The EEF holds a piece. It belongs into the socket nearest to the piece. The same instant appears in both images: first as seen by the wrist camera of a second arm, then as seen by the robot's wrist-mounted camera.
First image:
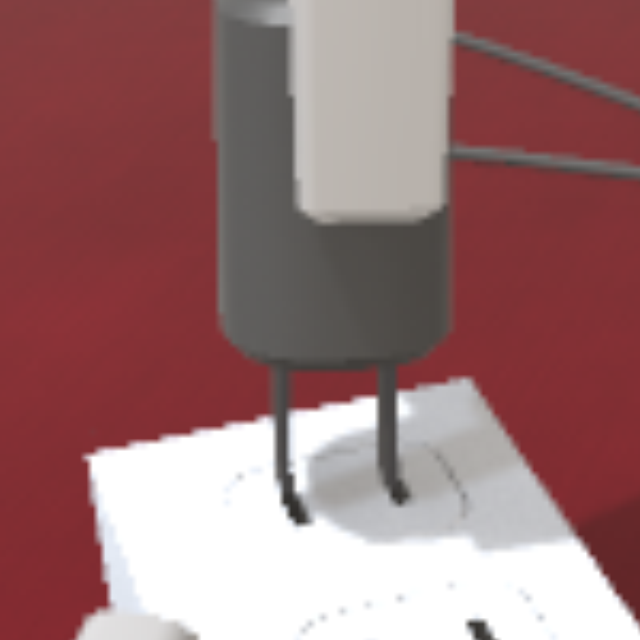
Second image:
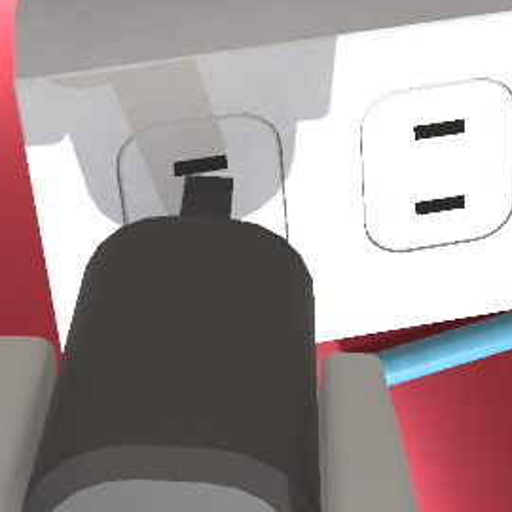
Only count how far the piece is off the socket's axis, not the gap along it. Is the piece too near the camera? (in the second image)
No

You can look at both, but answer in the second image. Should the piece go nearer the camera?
Yes

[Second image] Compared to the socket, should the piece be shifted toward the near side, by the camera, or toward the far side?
Toward the near side, 1.1 mm.

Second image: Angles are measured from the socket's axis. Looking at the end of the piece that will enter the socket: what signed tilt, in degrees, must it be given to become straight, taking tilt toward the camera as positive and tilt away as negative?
7°

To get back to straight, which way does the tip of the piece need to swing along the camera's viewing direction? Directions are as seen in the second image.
Toward the camera

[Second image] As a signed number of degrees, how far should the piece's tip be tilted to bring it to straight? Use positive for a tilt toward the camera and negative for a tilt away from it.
+7°

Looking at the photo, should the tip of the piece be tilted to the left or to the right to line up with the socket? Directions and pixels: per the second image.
To the left.

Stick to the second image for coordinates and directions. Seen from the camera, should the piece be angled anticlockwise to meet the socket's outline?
Yes
